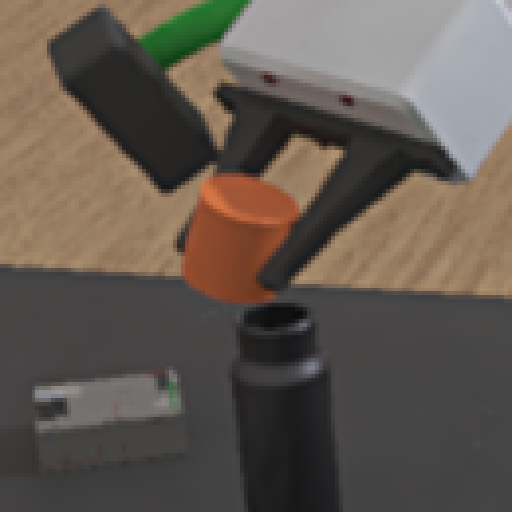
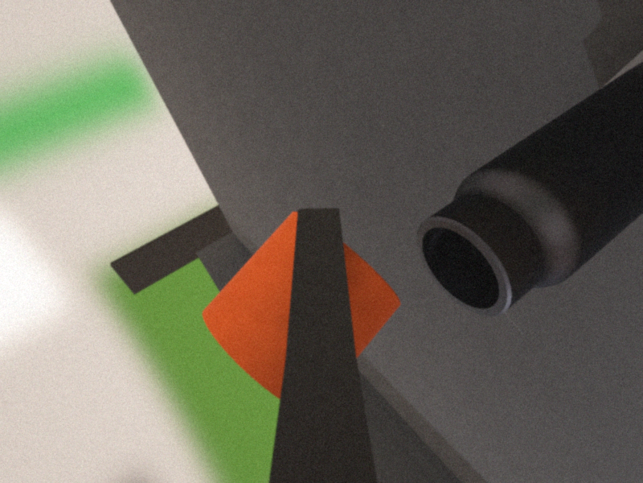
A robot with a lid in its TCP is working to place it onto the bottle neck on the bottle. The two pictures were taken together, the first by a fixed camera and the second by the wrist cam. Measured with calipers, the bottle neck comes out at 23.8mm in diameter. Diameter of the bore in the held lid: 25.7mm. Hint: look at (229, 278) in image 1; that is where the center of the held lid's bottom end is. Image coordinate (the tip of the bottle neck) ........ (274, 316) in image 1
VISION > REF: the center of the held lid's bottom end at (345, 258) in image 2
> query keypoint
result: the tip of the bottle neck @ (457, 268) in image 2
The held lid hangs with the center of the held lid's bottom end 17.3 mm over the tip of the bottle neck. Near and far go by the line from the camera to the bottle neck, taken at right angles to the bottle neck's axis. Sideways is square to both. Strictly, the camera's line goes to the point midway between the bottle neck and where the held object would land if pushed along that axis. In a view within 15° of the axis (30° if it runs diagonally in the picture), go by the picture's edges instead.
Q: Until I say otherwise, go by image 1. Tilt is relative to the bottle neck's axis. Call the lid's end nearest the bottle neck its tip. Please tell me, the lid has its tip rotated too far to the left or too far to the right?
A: Too far to the left.
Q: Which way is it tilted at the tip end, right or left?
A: left
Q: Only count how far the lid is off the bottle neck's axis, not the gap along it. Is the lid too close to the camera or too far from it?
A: Too close
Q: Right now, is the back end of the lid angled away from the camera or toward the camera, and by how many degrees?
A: Toward the camera, 5 degrees
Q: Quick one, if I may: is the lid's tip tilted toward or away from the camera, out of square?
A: Away
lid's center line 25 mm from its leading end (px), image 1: (248, 202)
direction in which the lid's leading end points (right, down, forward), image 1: [-0.24, 0.86, 0.44]
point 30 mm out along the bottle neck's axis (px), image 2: (340, 356)
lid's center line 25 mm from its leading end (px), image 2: (263, 352)
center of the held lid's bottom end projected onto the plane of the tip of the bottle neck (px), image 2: (407, 217)
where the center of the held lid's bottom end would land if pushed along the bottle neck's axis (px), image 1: (234, 333)
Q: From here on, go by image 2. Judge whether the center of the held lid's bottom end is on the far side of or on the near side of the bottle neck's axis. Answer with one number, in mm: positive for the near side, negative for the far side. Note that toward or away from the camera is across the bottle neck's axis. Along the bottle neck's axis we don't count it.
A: -3.6
